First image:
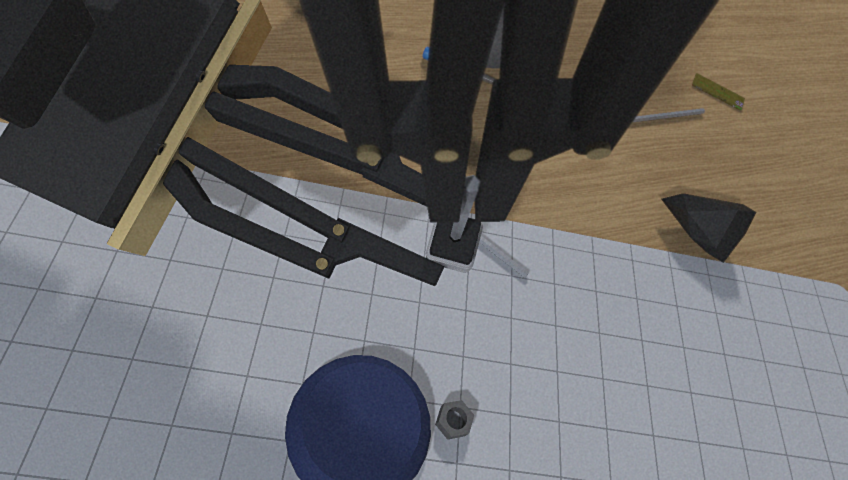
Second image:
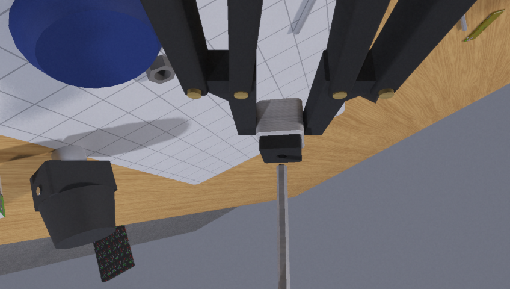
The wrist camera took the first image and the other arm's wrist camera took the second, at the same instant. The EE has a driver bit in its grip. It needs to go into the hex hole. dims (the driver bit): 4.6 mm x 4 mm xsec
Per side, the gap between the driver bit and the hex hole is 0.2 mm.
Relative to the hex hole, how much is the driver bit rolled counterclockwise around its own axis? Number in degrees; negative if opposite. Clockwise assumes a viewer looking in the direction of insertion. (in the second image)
0

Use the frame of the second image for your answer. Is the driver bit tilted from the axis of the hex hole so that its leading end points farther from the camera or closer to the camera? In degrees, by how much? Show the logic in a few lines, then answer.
If it were straight, the driver bit would be seen about 71° from end-on
It's seen about 71° from end-on
Its back end leans 71 - 71 = 0°
Answer: 0°
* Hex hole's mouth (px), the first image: (455, 236)
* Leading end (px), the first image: (456, 234)
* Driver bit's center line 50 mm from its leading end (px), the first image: (464, 205)
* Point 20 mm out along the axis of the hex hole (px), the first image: (458, 226)
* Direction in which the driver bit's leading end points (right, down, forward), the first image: [0.01, 0.17, 0.99]
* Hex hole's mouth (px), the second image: (281, 156)
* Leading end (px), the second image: (281, 165)
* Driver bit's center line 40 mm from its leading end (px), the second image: (283, 264)
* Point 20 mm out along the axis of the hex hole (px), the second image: (282, 201)
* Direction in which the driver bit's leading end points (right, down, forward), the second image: [0.01, -0.92, 0.40]
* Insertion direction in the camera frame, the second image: [0.01, -0.92, 0.40]
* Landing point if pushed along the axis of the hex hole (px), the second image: (281, 156)
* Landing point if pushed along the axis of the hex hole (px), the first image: (455, 236)
